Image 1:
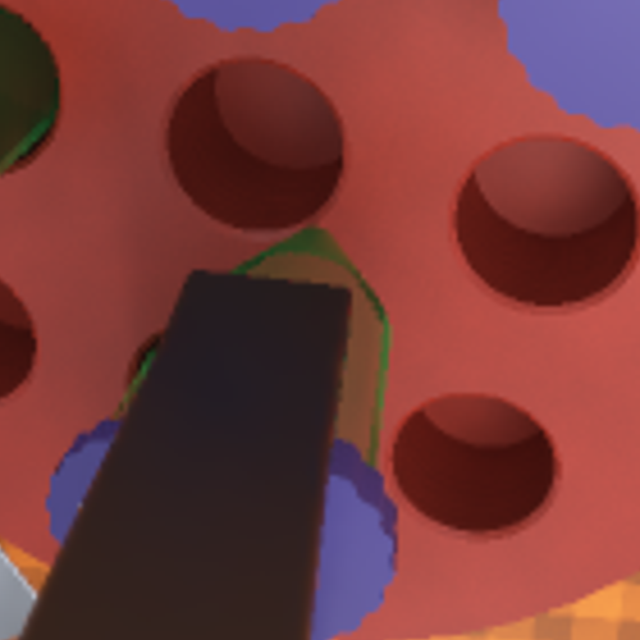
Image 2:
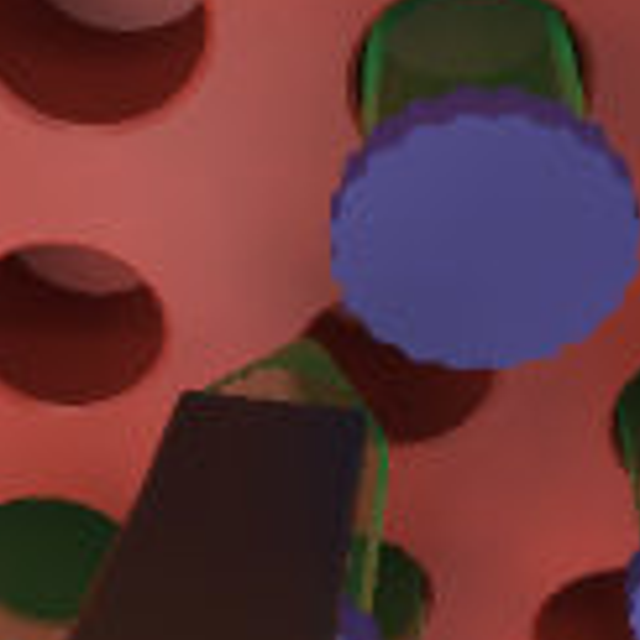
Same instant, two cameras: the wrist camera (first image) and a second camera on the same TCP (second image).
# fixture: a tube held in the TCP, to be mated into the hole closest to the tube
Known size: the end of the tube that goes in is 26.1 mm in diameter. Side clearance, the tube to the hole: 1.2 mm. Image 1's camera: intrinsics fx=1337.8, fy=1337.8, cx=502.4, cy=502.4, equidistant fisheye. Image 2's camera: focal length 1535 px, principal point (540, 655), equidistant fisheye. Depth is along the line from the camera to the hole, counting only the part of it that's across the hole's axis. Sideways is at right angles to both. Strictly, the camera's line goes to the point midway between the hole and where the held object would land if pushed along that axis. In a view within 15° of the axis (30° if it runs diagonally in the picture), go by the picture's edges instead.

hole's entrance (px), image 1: (252, 151)
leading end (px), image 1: (314, 244)
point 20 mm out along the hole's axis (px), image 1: (217, 200)
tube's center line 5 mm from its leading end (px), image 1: (311, 262)
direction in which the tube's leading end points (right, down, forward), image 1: [0.00, -0.67, 0.74]
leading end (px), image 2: (304, 359)
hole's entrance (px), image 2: (395, 375)
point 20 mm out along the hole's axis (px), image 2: (396, 469)
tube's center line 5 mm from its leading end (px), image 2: (299, 379)
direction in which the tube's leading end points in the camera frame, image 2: [0.00, -0.67, 0.74]
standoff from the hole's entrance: 9.9 mm
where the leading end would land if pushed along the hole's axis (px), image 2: (307, 315)
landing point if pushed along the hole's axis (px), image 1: (327, 219)

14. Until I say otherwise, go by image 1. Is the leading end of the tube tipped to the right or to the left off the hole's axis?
left

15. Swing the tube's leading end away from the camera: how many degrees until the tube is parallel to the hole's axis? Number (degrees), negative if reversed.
3

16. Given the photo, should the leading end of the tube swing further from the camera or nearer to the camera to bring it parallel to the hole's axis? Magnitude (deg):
further, 3°

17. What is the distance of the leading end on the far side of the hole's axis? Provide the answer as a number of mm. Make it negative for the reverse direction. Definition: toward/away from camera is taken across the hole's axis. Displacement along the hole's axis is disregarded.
3.6

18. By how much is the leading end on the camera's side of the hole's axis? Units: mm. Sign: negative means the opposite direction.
-3.6
